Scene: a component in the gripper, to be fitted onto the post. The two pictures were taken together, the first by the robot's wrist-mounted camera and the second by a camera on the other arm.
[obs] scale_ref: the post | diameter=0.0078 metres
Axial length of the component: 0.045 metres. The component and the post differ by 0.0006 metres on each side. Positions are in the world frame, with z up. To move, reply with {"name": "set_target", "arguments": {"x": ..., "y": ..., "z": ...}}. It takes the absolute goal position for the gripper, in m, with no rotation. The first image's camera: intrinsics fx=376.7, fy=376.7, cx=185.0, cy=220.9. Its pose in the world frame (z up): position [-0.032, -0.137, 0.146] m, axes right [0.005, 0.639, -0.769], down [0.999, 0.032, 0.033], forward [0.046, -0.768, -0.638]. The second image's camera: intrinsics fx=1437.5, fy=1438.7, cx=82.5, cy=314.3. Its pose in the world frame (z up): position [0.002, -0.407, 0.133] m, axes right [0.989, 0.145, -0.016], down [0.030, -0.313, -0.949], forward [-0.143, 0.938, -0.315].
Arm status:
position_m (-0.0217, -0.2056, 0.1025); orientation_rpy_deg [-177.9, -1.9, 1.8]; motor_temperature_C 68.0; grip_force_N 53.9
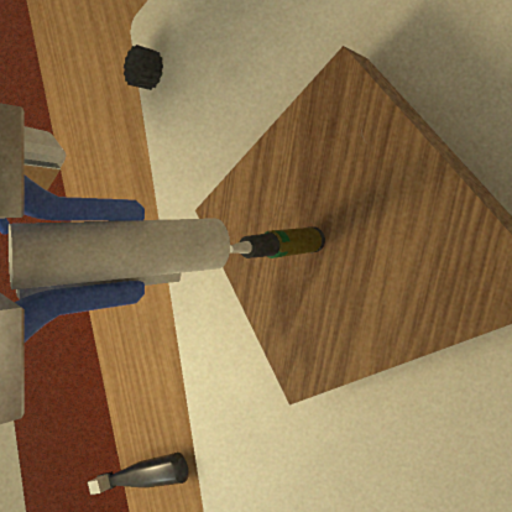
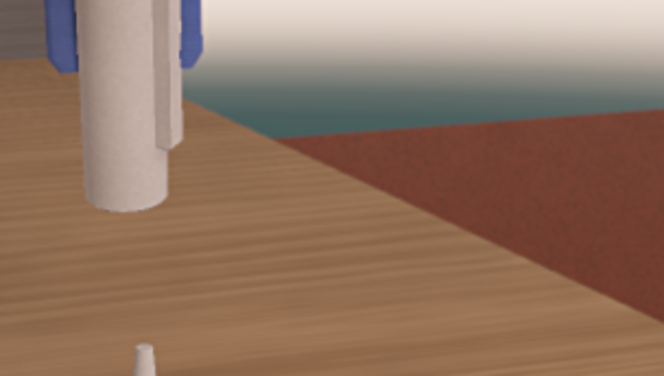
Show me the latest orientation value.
[-177.9, -1.9, 1.8]
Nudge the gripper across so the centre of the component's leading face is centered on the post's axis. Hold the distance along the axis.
{"name": "set_target", "arguments": {"x": -0.0177, "y": -0.2189, "z": 0.1025}}
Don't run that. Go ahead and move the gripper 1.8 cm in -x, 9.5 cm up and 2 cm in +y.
{"name": "set_target", "arguments": {"x": -0.0397, "y": -0.1856, "z": 0.1975}}
